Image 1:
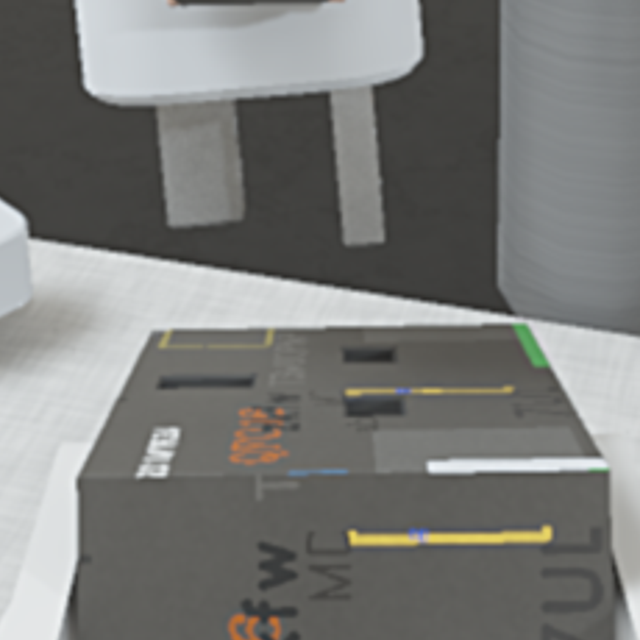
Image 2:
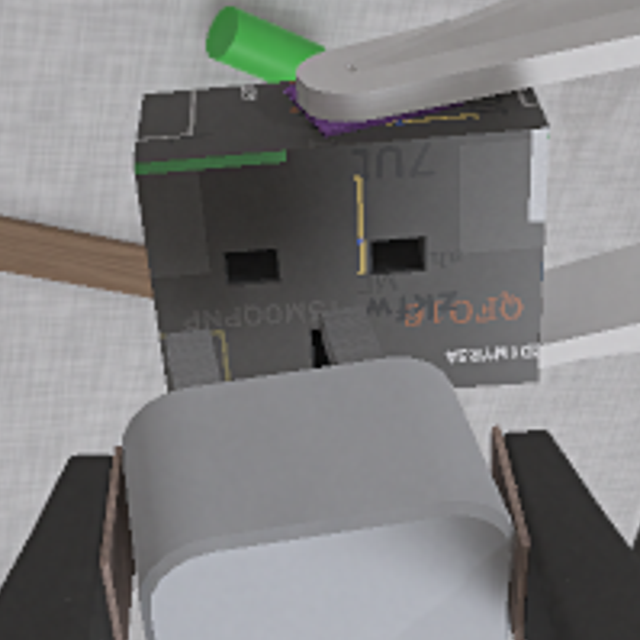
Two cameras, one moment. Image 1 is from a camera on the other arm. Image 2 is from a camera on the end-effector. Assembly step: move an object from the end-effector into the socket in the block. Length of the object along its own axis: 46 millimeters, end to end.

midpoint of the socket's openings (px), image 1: [279, 379]
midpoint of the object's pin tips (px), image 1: [276, 215]
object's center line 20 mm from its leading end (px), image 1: [258, 34]
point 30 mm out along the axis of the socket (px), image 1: [273, 88]
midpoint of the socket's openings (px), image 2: [327, 314]
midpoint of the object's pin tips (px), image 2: [268, 380]
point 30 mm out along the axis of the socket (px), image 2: [339, 436]
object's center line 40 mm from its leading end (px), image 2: [323, 588]
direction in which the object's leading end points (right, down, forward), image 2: [-0.12, -0.60, 0.79]
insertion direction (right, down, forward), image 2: [0.04, -0.57, 0.82]
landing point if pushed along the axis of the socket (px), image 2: [267, 320]
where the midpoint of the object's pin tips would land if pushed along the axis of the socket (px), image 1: [279, 359]
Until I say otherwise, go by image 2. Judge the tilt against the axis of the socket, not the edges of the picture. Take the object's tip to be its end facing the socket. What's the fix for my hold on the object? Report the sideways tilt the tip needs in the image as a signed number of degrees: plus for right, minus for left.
8°
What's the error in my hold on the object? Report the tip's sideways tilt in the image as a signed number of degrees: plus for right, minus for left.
-8°
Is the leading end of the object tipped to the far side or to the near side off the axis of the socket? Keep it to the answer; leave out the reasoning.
near side
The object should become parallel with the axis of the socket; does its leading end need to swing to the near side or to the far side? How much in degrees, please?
far side, 4°
